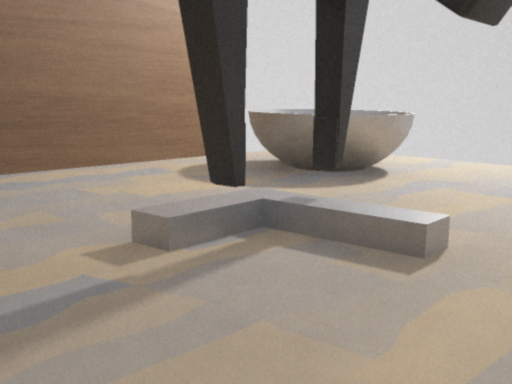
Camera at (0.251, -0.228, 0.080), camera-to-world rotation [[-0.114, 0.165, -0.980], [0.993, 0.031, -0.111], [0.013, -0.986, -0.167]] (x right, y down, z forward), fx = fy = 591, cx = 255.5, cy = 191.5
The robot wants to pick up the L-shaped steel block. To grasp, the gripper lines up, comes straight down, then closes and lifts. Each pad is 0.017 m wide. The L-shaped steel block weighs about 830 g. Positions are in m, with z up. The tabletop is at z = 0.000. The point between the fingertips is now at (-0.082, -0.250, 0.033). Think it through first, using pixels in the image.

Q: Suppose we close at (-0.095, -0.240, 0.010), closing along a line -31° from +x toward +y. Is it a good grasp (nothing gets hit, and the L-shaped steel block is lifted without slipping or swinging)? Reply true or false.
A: Open fingertips: (255, 223) and (338, 200)
Their height above the table: 0.010 m
Way in: clear.
The fingers overlap it by 0.007 m from their tips.
Width at the pads: 0.029 m
Once gripped, the pads press on it head-on.
Weight: about 830 g
Center of mass: (282, 218), 0.019 m horizontally from the middle of where it's gripped
The pads can hold that.
Answer: true
